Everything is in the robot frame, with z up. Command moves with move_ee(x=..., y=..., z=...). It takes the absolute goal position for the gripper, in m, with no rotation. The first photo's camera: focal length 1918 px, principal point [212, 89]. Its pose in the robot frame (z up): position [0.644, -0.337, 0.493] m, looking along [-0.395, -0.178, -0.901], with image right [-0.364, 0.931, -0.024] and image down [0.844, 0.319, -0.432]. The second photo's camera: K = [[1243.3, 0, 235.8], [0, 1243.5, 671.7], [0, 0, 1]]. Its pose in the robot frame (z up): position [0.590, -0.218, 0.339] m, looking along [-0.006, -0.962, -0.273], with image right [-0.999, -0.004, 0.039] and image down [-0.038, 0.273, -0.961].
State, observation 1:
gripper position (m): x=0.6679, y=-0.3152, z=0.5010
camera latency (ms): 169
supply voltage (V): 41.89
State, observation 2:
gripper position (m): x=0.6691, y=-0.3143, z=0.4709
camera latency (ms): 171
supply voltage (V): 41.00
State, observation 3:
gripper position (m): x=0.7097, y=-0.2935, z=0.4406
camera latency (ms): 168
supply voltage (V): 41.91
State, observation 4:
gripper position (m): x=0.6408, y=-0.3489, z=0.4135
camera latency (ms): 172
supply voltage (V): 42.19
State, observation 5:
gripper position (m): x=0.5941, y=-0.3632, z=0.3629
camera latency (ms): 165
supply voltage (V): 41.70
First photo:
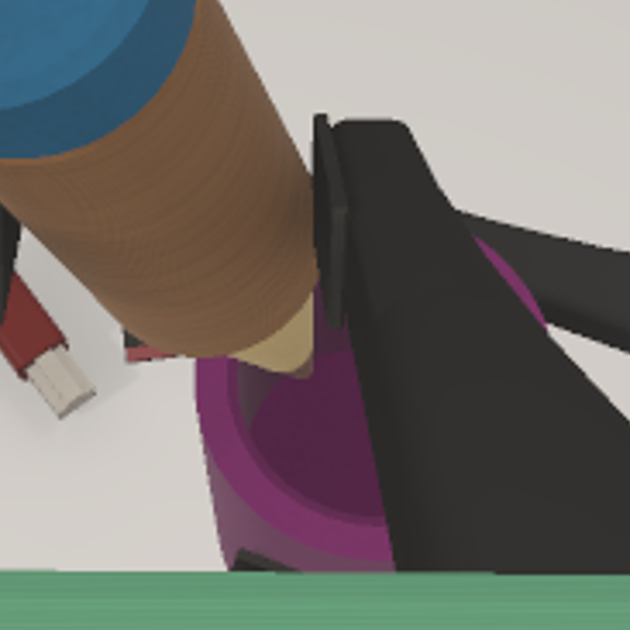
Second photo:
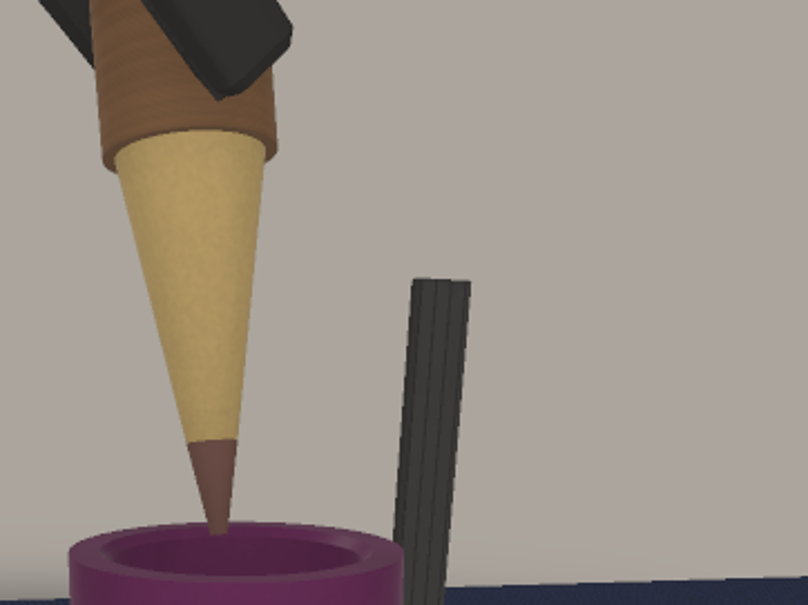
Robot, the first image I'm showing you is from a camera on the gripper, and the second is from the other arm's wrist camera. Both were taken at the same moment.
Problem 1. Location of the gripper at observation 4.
x=0.6408, y=-0.3489, z=0.4135
